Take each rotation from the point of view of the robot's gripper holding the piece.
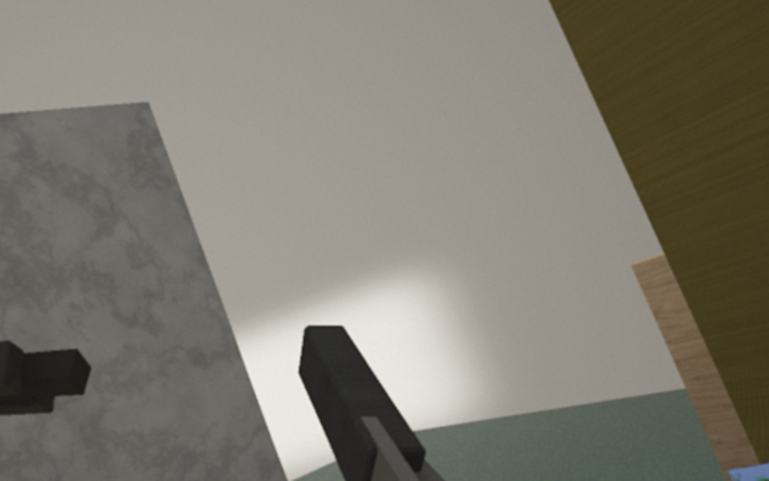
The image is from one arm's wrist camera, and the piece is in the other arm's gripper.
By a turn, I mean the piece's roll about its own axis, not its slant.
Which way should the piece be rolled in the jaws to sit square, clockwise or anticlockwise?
clockwise
